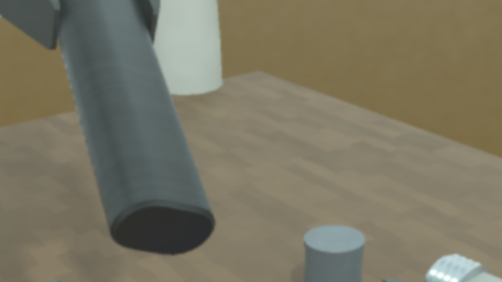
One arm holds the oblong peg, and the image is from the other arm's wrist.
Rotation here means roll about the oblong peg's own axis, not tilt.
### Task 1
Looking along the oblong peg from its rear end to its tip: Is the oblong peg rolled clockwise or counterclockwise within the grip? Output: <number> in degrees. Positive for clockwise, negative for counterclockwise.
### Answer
-17

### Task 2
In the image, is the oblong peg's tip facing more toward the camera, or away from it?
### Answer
toward

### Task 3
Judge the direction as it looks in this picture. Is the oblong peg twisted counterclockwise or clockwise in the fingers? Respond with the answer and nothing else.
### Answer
clockwise
